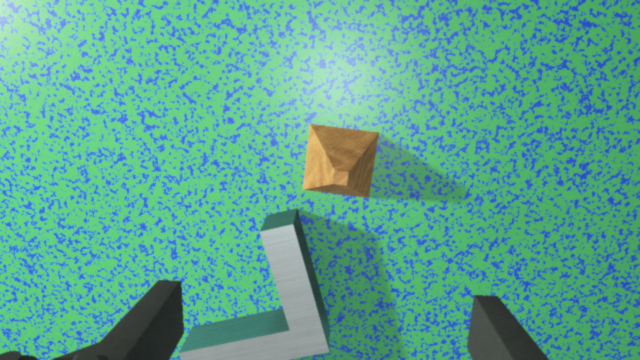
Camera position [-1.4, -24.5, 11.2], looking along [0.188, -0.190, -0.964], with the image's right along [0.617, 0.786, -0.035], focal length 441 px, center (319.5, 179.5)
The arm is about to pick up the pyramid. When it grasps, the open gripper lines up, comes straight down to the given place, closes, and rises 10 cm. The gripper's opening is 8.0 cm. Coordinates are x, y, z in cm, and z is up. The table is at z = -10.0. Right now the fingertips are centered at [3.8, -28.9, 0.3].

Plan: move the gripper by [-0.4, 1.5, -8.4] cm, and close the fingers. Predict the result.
It's held firmly, and lifts cleanly.

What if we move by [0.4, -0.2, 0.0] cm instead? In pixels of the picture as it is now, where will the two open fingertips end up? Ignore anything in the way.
[188, 321] and [473, 335]

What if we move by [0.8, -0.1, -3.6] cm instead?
[228, 270] and [451, 280]

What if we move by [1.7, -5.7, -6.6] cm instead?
[164, 322] and [339, 330]

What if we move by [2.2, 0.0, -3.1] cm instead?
[254, 305] and [479, 316]
